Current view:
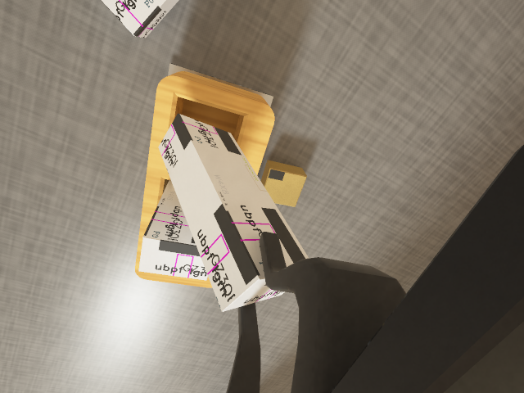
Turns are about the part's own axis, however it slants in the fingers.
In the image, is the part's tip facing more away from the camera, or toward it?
Away
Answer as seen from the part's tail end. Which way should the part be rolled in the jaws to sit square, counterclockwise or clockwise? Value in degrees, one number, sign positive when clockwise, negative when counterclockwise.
-13
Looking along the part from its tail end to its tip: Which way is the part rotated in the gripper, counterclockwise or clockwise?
Clockwise
